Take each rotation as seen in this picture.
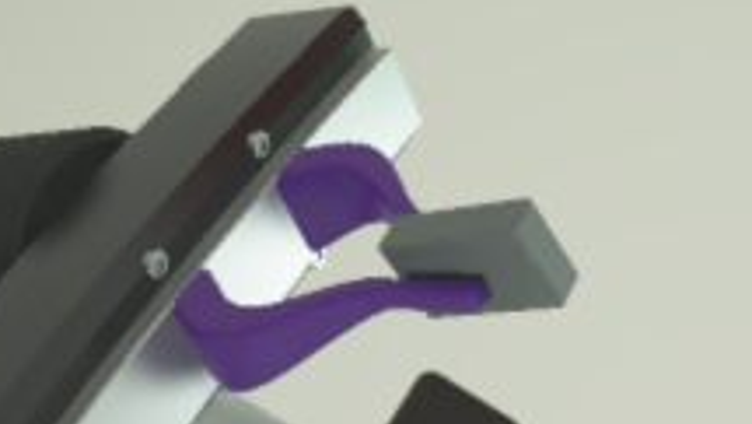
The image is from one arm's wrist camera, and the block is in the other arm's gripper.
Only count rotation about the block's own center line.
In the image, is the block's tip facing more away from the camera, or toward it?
toward
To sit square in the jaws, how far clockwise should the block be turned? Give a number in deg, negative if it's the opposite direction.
5
